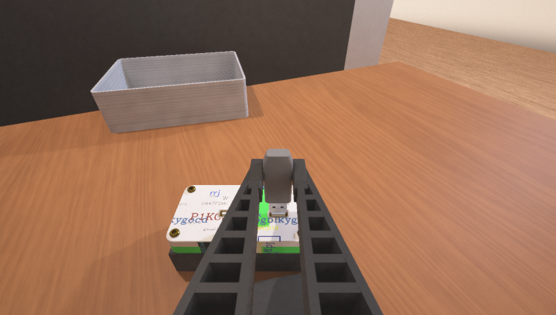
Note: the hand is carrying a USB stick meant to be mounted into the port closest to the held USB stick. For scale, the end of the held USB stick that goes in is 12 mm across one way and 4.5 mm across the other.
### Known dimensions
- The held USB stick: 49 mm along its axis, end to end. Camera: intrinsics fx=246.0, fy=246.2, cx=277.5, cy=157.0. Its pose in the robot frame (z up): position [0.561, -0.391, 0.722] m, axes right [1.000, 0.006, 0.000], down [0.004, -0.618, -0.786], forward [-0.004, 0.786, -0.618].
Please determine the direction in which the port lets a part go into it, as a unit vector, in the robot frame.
[0.00, 0.00, -1.00]
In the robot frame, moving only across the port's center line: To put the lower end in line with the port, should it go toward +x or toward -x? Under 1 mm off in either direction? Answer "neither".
neither
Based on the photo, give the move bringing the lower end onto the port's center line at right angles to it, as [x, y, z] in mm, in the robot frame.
[0.3, -0.7, 0.0]
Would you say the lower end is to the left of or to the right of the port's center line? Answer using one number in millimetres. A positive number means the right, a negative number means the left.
-0.3
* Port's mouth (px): (278, 213)
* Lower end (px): (277, 210)
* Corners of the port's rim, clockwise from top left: (269, 210), (287, 210), (287, 216), (268, 216)
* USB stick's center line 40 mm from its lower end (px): (277, 165)
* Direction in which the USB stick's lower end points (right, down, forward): [0.00, 0.79, 0.62]
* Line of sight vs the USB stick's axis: 40°
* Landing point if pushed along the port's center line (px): (277, 212)
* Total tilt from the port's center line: 0°
